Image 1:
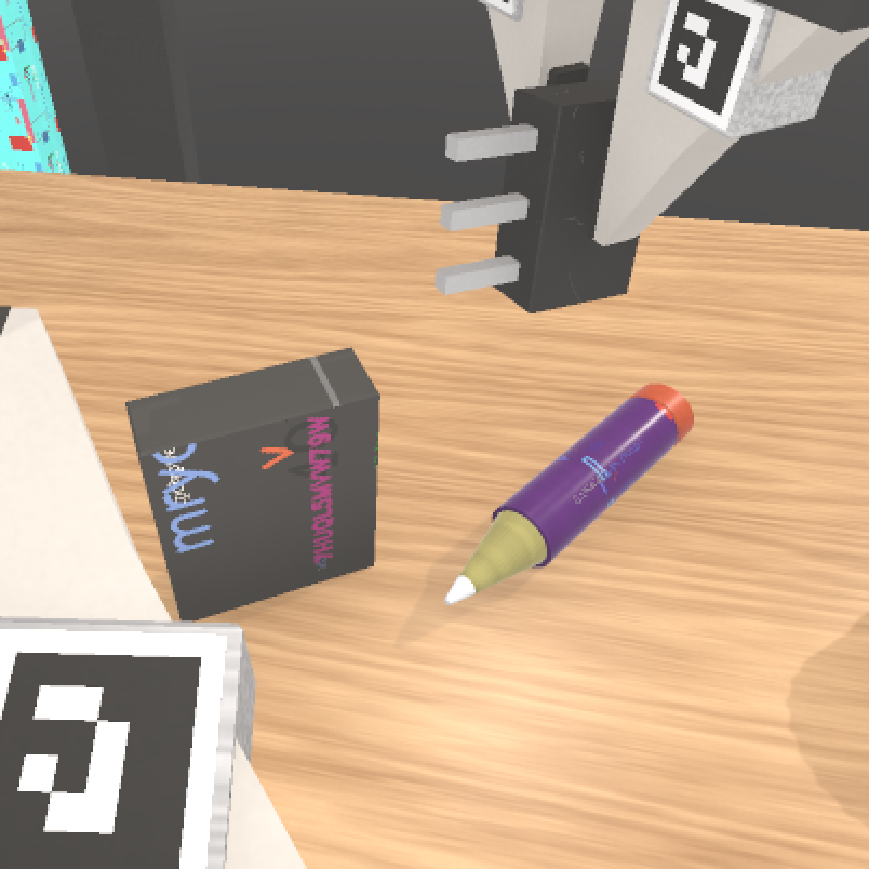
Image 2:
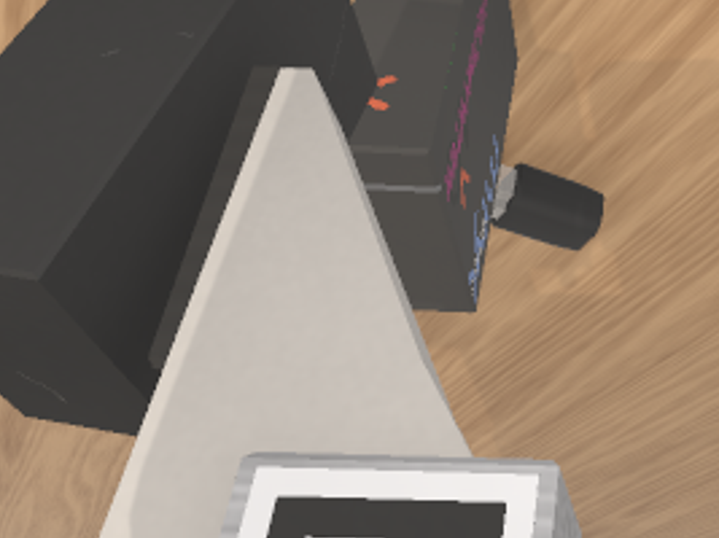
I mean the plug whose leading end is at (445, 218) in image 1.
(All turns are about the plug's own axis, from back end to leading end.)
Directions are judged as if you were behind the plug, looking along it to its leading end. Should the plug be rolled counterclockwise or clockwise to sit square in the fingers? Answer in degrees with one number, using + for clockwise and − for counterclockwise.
-8
